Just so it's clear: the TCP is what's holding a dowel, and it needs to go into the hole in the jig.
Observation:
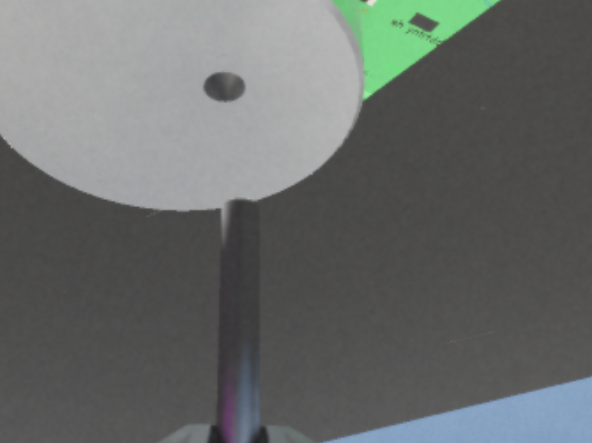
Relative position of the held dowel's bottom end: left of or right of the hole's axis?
right

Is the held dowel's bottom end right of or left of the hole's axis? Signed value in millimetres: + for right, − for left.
4.1

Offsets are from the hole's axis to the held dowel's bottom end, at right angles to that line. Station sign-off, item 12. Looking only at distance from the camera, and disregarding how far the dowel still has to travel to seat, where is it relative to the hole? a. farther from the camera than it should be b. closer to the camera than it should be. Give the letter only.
b

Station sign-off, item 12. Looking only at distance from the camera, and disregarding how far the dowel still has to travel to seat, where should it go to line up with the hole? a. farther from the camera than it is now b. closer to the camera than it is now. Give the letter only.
a

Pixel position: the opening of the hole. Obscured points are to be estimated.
[224, 87]

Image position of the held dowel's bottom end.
[240, 204]

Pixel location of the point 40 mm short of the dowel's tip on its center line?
[238, 382]

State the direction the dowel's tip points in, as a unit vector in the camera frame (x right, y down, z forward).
[0.02, -0.94, 0.35]

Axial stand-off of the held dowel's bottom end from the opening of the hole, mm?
35.7 mm

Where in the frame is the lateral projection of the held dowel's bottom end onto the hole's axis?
[221, 217]

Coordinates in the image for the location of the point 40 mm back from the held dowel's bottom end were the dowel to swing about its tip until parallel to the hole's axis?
[238, 382]

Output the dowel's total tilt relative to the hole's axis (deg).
0.3 deg
